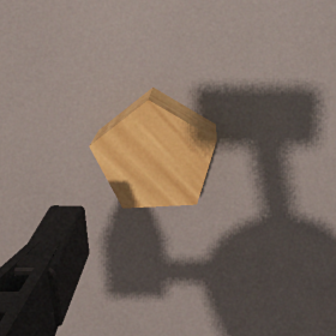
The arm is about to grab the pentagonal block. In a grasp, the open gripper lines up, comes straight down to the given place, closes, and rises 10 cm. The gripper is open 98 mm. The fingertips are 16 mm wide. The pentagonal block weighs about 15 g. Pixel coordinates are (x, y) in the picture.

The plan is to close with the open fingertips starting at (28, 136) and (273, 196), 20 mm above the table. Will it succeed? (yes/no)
no
